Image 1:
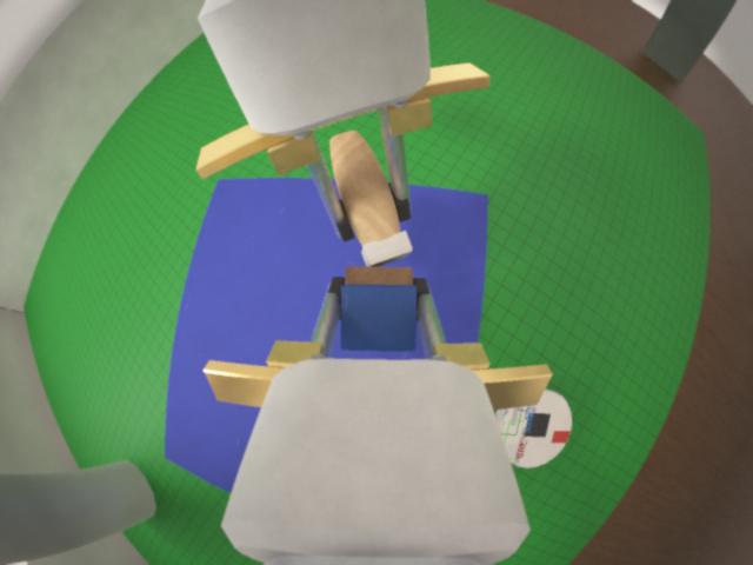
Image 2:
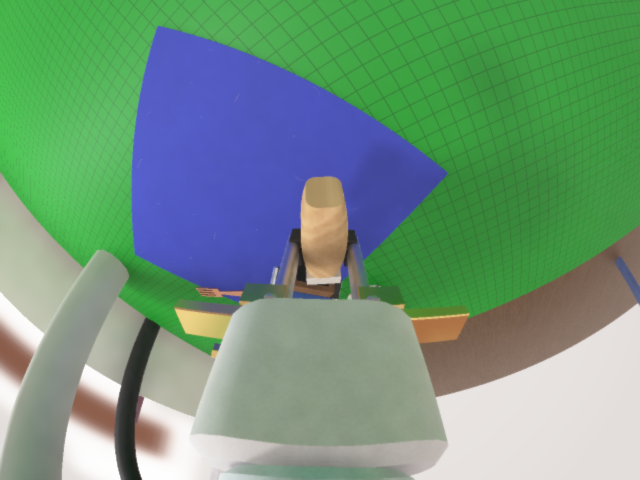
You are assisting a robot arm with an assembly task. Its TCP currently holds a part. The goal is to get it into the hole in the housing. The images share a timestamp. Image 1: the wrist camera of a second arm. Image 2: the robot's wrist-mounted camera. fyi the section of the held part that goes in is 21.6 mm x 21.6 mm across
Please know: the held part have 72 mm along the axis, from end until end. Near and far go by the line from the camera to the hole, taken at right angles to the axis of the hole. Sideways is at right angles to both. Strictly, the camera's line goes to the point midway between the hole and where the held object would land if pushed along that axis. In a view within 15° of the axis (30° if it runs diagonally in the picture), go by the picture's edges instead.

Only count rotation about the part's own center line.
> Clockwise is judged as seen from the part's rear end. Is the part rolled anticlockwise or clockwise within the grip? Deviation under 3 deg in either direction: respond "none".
anticlockwise
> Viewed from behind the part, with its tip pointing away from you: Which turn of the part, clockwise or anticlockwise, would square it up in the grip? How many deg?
clockwise, 5 deg
